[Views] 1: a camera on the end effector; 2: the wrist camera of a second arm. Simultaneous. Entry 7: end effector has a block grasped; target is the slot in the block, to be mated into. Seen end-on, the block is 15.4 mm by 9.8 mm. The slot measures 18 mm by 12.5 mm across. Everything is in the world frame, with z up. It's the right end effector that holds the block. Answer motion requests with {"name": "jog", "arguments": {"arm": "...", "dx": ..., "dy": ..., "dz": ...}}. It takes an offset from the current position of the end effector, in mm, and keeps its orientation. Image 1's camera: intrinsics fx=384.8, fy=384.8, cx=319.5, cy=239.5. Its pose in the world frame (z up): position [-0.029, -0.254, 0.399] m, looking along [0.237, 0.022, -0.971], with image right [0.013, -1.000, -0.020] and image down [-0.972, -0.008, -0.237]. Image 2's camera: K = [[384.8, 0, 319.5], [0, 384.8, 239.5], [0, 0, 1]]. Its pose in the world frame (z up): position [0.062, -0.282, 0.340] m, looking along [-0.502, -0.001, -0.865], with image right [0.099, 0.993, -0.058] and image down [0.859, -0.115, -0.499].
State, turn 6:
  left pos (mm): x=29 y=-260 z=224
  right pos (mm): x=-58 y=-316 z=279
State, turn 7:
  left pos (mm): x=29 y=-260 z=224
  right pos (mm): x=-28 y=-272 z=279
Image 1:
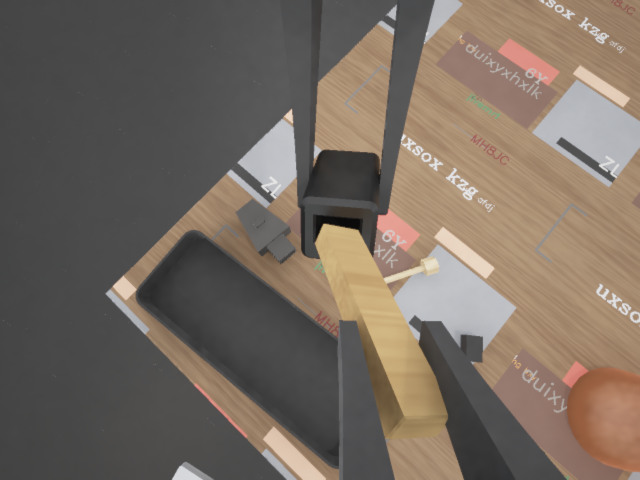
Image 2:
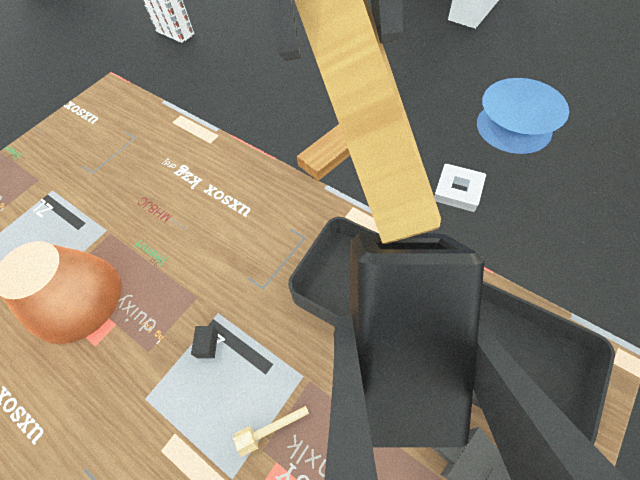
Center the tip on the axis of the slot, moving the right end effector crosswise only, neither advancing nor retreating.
{"name": "jog", "arguments": {"arm": "right", "dx": 0, "dy": 0, "dz": 0}}
